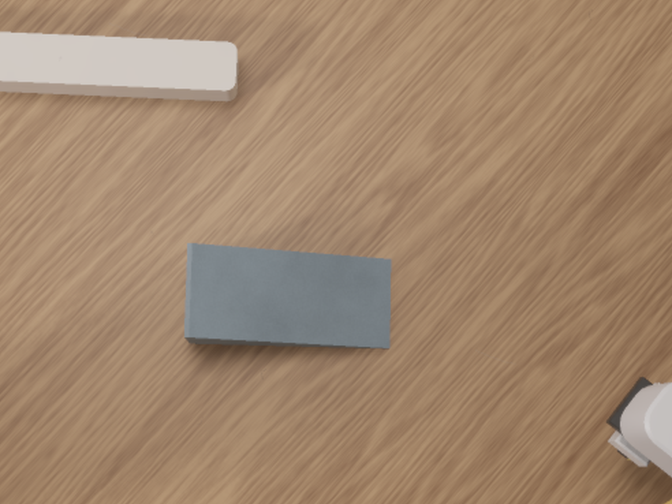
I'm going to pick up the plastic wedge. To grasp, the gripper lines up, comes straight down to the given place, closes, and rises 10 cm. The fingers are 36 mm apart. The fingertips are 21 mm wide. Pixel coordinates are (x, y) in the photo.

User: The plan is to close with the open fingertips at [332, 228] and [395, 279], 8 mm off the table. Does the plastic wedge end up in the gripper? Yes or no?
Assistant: No
